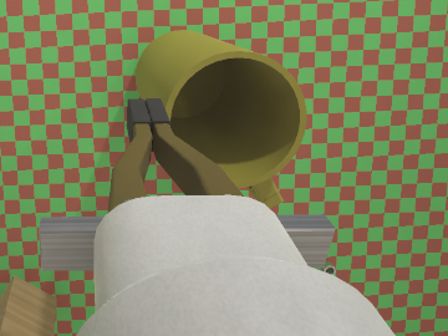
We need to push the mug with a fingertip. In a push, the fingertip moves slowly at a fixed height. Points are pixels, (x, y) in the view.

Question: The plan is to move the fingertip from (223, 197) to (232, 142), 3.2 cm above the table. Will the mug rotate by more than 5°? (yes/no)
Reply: yes
